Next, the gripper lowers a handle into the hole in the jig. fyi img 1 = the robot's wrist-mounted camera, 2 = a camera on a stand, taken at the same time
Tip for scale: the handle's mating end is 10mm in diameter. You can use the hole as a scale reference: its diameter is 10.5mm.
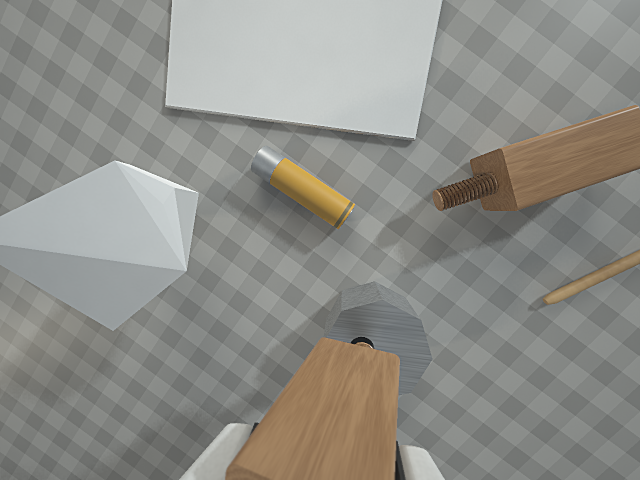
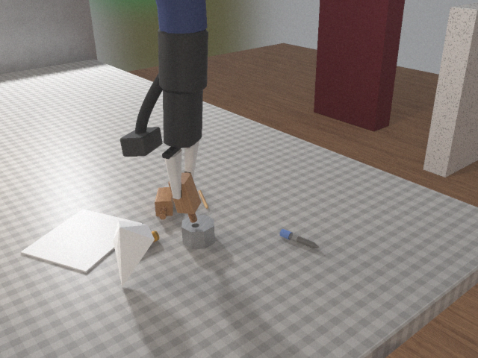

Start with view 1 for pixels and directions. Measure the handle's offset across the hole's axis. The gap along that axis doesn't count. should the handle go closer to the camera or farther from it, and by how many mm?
farther from the camera, 2 mm
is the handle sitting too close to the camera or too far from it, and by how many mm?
too close to the camera, 2 mm
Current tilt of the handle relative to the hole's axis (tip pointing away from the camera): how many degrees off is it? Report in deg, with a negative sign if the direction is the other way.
9
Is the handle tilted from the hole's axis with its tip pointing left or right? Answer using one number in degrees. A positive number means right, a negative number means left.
11
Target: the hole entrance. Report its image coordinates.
(361, 348)
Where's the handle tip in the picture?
(363, 354)
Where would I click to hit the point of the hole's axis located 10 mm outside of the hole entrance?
(363, 362)
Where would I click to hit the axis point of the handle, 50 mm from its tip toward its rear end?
(331, 454)
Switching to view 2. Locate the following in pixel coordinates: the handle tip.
(193, 220)
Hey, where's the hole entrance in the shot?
(195, 225)
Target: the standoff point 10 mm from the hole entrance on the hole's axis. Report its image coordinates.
(195, 218)
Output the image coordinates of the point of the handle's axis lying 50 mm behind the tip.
(183, 191)
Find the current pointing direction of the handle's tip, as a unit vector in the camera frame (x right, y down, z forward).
[0.20, 0.79, 0.58]
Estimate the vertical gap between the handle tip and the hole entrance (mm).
7 mm
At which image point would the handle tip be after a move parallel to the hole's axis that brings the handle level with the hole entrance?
(194, 225)
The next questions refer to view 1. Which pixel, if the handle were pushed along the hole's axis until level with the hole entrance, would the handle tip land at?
(361, 344)
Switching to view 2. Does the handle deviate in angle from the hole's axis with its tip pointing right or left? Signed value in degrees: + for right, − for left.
12
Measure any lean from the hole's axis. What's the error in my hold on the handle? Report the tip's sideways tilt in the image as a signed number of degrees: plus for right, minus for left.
12°
